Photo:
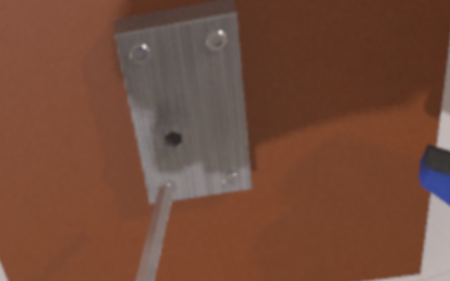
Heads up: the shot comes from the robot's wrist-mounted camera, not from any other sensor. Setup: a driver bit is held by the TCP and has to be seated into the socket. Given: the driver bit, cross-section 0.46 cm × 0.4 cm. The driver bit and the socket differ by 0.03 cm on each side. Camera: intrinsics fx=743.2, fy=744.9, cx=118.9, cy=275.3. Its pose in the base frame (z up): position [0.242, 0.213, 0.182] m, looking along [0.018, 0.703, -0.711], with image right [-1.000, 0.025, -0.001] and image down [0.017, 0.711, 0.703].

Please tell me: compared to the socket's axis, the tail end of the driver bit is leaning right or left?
Left
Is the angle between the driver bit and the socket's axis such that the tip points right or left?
Right
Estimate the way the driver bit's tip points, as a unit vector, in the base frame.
[-0.19, -0.03, -0.98]
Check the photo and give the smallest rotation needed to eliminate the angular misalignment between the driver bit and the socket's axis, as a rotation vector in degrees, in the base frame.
[2, -11, 0]
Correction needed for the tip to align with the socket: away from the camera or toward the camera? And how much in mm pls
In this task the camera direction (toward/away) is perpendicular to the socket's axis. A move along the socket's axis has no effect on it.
Toward, 11 mm
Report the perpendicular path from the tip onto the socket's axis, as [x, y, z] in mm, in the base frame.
[-1.9, -11.7, 0.0]
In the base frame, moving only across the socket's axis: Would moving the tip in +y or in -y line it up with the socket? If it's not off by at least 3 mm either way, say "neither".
-y
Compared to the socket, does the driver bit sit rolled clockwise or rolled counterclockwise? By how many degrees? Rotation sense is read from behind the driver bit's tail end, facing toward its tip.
Hard to tell from this view: somewhere between 28.0 deg clockwise and 0.0 deg. A closer look or another angle would help.
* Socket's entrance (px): [173, 139]
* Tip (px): [166, 191]
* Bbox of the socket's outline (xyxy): [164, 131, 182, 147]
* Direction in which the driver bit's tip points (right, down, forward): [0.19, -0.71, 0.67]
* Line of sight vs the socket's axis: 34.5 deg
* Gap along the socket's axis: 7 mm
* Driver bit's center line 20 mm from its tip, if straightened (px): [169, 241]
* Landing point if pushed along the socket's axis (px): [164, 175]
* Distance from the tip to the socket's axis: 12 mm
